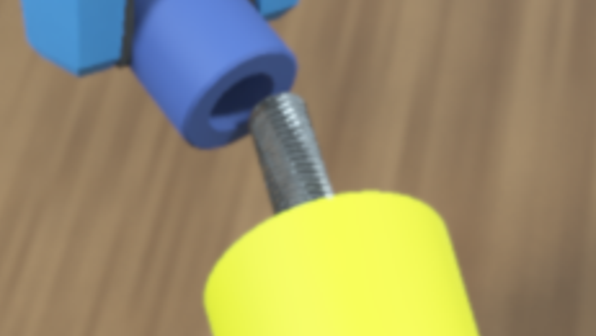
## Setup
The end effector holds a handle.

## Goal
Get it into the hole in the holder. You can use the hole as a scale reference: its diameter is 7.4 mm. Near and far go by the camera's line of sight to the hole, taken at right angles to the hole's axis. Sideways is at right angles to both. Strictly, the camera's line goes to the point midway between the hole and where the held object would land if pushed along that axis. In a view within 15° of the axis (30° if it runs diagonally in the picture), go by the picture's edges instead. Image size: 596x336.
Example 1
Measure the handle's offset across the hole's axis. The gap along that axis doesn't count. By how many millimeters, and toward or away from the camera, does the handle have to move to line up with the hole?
4.3 mm toward the camera.

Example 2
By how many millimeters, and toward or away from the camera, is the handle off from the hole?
4.3 mm away from the camera.

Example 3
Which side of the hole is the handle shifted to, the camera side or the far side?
The far side, 4.3 mm.

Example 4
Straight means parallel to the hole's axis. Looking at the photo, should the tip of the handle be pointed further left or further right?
It should be pointed further left.

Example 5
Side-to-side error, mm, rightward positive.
1.9 mm

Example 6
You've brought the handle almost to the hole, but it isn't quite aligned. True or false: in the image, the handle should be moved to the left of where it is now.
True

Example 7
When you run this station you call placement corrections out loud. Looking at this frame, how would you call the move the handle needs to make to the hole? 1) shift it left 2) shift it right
1
